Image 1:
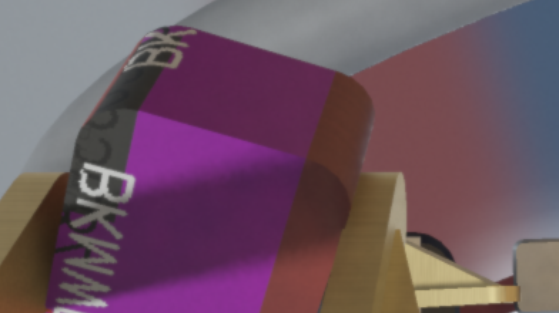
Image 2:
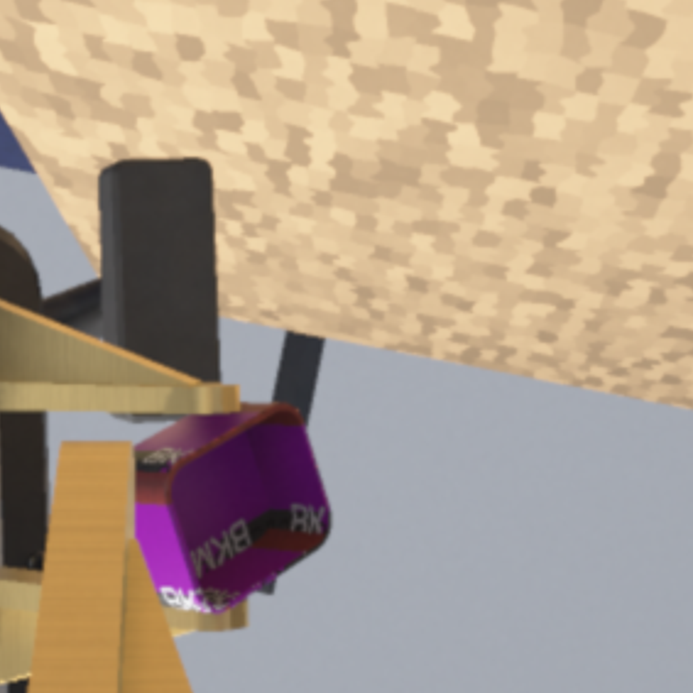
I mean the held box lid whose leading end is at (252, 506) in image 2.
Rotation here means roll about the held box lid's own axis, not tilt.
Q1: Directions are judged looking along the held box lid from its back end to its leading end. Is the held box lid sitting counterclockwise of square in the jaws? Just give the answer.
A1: no
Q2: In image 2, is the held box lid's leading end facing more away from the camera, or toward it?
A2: toward
